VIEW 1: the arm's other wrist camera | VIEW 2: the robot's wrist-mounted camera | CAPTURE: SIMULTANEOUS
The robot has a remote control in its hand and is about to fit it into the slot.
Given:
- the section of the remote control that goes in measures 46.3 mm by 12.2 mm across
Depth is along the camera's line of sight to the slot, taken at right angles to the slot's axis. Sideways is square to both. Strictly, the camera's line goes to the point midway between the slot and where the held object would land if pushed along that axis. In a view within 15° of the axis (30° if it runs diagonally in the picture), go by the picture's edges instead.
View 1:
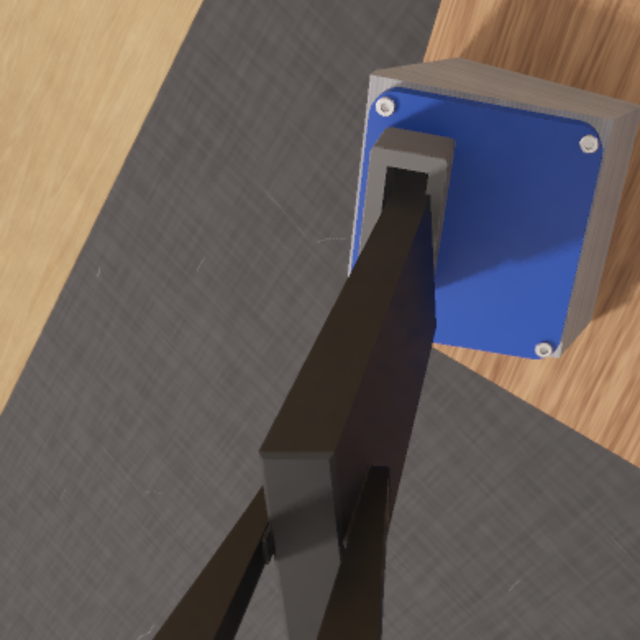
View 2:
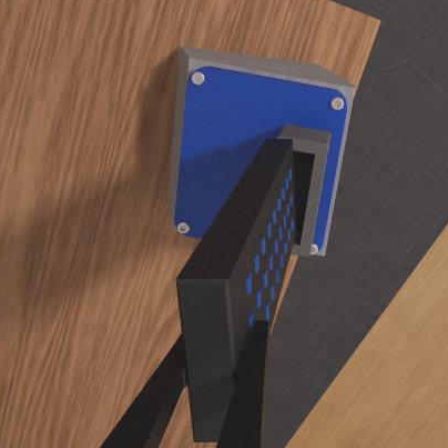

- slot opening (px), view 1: [398, 239]
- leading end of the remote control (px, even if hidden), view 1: [414, 261]
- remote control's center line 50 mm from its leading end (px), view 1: [389, 335]
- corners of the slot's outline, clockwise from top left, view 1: [386, 165], [428, 173], [409, 307], [370, 300]
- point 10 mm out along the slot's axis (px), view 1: [393, 250]
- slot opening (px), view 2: [293, 198]
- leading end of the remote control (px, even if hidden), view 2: [281, 186]
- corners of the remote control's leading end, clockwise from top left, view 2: [267, 140], [291, 140], [294, 230], [272, 230]
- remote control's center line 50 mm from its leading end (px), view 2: [264, 229]
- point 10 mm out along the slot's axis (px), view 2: [291, 206]
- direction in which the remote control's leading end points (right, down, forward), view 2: [-0.01, -0.29, 0.96]
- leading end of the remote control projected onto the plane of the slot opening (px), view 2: [282, 185]
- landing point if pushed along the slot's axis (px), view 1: [415, 258]
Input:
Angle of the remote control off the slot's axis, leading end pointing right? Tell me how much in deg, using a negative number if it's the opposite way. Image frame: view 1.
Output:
0.0
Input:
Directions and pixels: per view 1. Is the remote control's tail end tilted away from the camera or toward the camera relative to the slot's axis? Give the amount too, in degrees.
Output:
0.0°
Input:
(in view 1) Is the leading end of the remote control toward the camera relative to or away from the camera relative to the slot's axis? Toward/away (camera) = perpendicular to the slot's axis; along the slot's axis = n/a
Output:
away
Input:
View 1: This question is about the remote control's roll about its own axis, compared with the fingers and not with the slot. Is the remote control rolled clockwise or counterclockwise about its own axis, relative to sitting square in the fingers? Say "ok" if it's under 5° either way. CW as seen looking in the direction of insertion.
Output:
ok
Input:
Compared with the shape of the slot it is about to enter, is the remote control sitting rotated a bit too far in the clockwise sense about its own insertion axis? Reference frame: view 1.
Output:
No
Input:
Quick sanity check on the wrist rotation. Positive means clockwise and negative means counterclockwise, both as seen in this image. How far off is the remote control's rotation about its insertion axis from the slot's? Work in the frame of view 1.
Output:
-10.5°
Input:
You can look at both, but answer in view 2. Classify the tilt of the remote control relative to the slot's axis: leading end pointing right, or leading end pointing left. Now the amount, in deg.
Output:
0.0°
